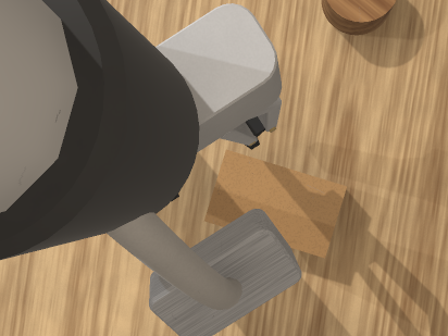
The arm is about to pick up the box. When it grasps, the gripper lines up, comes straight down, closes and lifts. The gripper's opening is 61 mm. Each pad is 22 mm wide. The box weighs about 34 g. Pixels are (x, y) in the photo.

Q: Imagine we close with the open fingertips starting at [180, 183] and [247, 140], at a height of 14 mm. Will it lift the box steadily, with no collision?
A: No
